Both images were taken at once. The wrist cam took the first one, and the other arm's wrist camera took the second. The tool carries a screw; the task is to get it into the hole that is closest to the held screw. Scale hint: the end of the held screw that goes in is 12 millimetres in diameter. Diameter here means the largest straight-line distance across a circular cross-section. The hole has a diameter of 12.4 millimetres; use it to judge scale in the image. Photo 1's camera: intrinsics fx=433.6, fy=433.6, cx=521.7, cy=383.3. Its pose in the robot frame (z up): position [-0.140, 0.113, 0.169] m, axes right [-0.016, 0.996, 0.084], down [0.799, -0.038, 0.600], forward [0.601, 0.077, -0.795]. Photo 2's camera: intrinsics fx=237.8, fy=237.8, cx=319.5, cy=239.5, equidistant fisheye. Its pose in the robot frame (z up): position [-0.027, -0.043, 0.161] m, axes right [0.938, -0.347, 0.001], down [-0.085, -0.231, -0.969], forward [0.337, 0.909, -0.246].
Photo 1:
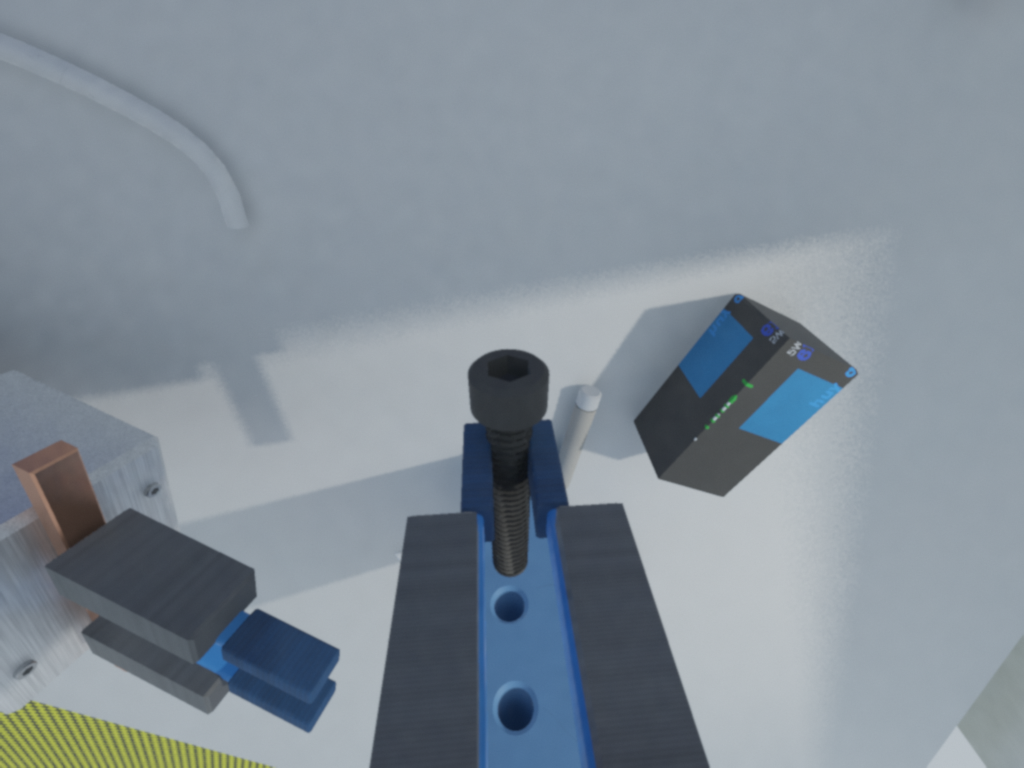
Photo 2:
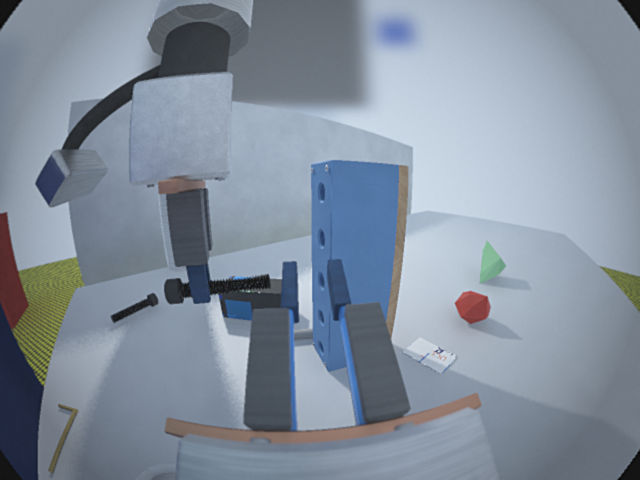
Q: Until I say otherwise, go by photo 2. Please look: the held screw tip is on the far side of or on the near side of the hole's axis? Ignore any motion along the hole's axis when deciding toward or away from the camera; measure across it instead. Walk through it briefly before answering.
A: Photo 2: tip at [269, 281], hole at [321, 281]
Photo 1: tip at [510, 561], hole at [509, 604]
Let g be the gap along the axis, d the offset away from photo 2's camera, and s the offset downward in photo 2
s ≈ -5.3 mm
In photo 2 it looks 37.6 mm out along the axis: 0.95 g + 0.32 d = 37.6
In photo 1 it looks 0.4 mm across the axis (right is positive): 0.88 d - 0.47 s = 0.4
Solving: g = 40.4 mm, d = -2.4 mm
Final answer: Near side
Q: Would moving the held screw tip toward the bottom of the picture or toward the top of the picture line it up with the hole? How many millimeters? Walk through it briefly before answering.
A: Tip at [269, 281], hole at [321, 281]
Gap along the axis ≈ 40.5 mm
Pushed straight in, it lands at [321, 274]
Its miss has a component of 6.7 px toward the top of the picture
Scale that way ≈ 1.27 px/mm
Offset = 6.7 / 1.27 = 5.3 mm
Final answer: Down, 5.3 mm
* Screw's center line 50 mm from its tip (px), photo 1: [509, 455]
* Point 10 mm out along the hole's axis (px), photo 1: [509, 591]
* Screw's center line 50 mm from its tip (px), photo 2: [202, 288]
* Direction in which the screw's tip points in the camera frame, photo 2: [0.94, -0.09, 0.34]
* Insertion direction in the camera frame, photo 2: [0.94, -0.08, 0.34]
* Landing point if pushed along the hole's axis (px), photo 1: [510, 619]
